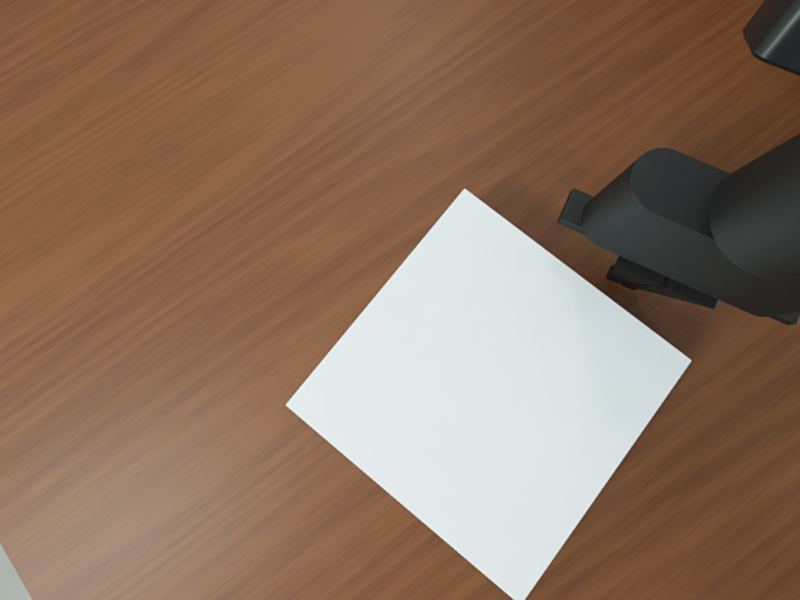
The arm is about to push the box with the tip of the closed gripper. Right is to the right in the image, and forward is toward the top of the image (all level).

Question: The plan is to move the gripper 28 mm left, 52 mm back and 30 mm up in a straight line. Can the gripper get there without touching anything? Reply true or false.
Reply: false
